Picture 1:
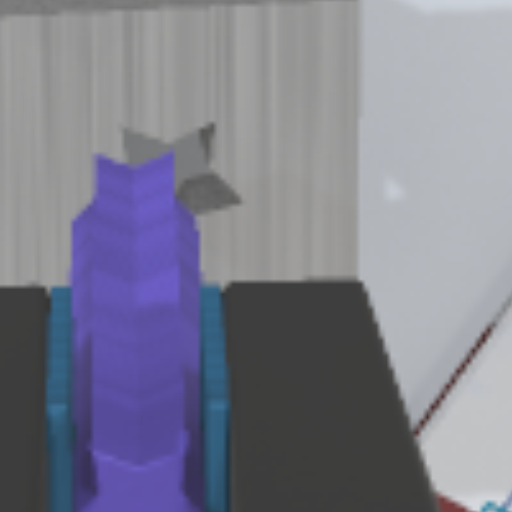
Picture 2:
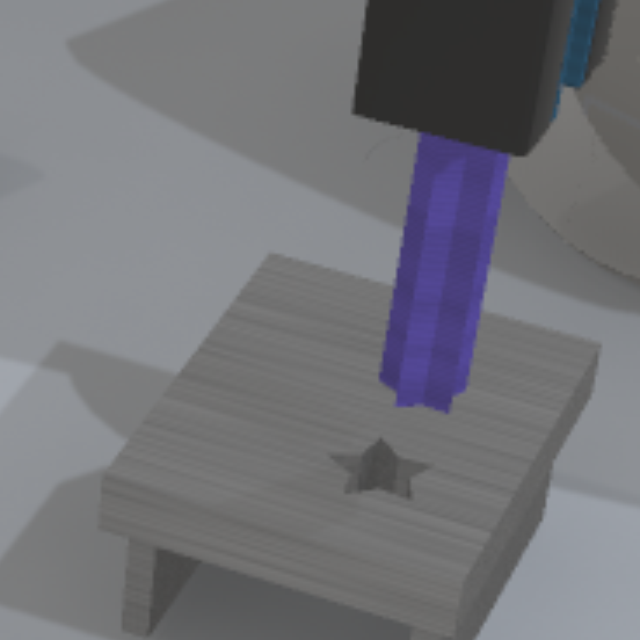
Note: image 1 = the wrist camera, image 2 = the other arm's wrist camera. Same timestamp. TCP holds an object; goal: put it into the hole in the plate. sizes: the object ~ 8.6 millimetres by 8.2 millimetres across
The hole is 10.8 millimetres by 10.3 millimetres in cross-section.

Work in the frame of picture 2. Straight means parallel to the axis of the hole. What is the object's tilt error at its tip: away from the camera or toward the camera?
The tip is off by 6° toward the camera.
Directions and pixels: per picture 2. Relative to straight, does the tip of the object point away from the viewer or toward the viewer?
toward
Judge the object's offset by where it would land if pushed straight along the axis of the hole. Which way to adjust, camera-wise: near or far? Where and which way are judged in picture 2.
Near.
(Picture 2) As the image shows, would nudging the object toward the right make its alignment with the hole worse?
Yes
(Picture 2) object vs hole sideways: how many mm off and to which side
3.0 mm, right
